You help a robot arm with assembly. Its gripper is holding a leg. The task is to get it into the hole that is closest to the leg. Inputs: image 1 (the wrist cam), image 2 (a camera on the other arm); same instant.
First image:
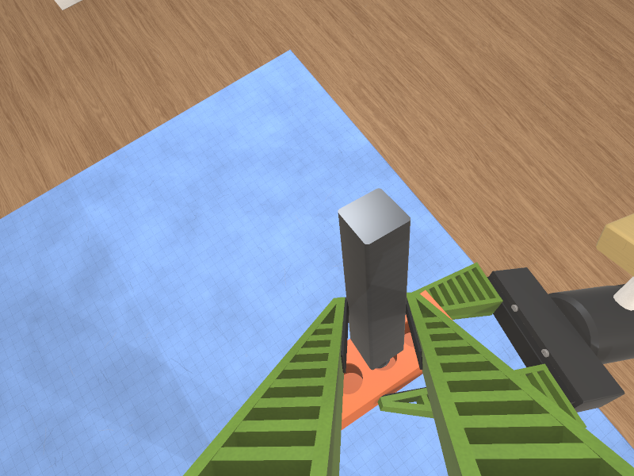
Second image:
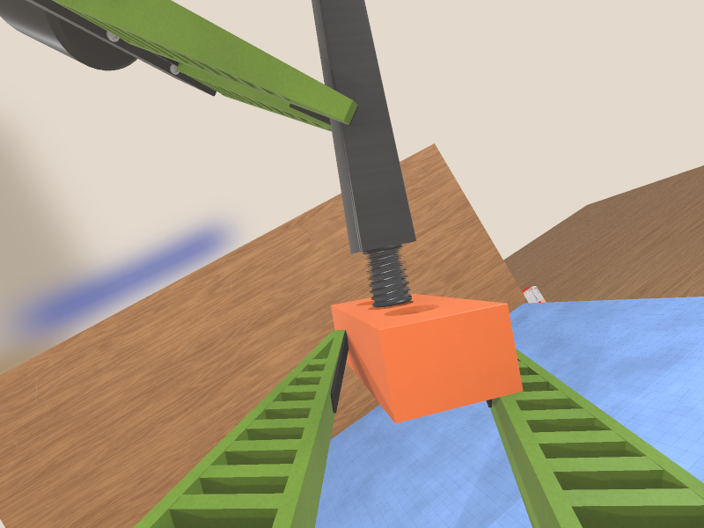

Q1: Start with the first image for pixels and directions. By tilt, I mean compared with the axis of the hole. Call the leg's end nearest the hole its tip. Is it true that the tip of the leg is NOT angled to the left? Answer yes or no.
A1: no

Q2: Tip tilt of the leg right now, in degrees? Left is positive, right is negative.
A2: +1.7°
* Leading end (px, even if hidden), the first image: (376, 355)
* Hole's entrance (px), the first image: (382, 355)
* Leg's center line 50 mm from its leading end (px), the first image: (376, 322)
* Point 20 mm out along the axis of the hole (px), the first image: (381, 343)
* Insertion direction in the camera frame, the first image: [0.17, 0.58, 0.80]
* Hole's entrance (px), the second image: (390, 305)
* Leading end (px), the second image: (392, 303)
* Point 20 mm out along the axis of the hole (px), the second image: (381, 252)
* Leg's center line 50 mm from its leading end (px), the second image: (368, 173)
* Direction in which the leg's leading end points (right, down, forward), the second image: [0.18, 0.98, 0.02]
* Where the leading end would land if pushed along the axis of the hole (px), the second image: (392, 304)
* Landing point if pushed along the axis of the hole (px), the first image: (376, 355)
